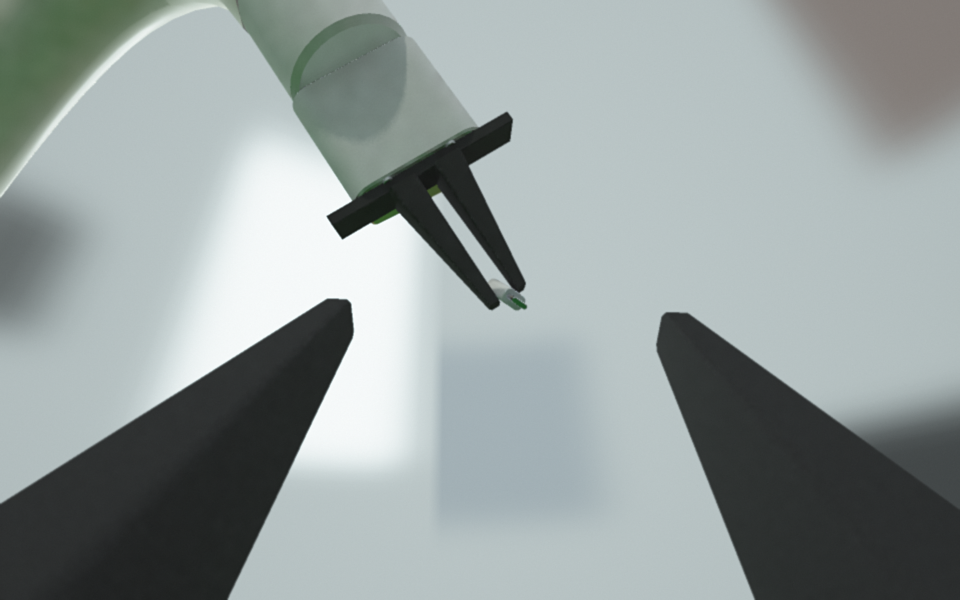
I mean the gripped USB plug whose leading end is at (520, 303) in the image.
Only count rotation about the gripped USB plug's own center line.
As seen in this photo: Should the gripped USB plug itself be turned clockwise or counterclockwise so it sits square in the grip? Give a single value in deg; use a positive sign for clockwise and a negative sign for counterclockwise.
24

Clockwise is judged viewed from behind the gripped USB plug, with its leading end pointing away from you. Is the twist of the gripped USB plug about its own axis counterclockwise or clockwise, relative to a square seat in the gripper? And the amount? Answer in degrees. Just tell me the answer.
Clockwise, 24 deg

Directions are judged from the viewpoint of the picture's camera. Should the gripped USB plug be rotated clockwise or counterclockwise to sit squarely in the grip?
Clockwise

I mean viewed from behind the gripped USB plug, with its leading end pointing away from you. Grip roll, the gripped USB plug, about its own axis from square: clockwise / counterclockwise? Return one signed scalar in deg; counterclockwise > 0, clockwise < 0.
-24
